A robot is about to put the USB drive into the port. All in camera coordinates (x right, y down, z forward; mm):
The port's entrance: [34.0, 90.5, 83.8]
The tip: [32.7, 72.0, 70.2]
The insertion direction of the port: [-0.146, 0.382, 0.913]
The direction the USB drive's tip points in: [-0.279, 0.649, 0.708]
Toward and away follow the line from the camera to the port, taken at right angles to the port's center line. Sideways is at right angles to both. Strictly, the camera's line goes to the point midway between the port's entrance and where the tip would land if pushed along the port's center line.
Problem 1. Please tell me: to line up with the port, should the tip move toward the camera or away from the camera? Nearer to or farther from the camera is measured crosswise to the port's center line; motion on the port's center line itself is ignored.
Away
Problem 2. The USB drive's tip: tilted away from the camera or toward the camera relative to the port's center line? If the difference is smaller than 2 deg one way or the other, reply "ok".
Away
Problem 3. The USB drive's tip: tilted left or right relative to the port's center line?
Left
